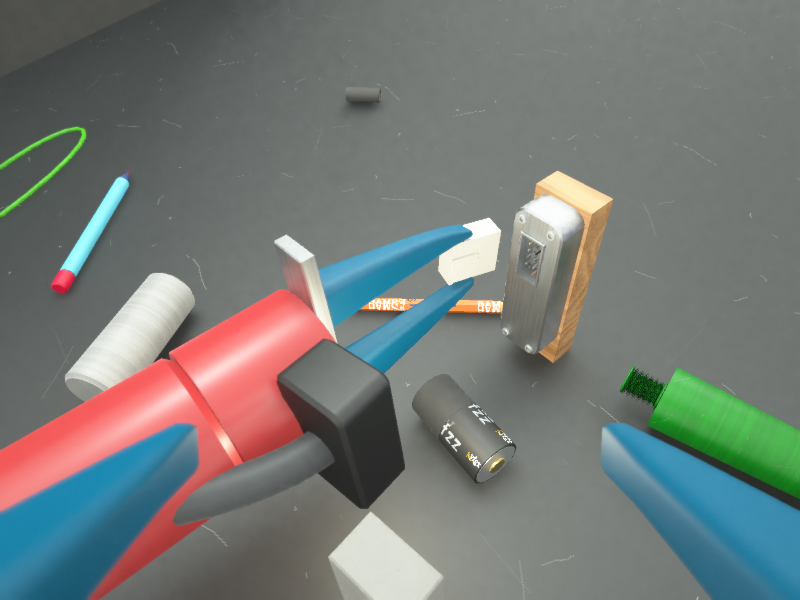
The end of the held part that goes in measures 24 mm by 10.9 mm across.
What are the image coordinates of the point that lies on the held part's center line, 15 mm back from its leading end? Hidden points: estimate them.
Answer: (465, 252)
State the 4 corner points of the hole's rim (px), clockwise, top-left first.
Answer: (522, 234), (541, 246), (534, 285), (516, 273)
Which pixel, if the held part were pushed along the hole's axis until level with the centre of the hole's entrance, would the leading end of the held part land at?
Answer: (498, 240)
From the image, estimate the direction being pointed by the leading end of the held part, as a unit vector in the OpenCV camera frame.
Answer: [0.92, -0.28, 0.28]
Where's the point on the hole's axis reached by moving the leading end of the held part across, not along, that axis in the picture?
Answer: (522, 265)
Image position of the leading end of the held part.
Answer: (492, 244)
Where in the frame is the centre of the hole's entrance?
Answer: (528, 260)
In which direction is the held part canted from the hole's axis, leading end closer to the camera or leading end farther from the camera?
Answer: Closer
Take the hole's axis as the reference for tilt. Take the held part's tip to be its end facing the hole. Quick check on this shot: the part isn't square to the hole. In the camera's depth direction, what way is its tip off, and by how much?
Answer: Toward the camera, 8°
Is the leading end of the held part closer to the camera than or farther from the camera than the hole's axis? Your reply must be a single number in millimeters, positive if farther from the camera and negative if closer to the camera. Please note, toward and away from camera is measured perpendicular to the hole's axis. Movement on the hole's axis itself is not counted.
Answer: 9.9
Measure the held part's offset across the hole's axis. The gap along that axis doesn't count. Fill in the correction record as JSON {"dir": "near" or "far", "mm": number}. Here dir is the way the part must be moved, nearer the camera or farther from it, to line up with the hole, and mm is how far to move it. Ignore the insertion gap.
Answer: {"dir": "near", "mm": 9.9}
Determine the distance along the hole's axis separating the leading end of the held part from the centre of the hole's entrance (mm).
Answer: 4.4
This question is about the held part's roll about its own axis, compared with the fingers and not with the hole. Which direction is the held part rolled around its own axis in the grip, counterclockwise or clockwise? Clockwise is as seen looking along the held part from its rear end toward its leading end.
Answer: Clockwise
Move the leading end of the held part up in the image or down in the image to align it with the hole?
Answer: Down
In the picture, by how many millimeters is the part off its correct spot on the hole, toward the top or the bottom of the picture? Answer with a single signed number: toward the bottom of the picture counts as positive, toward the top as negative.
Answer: -16.0 mm
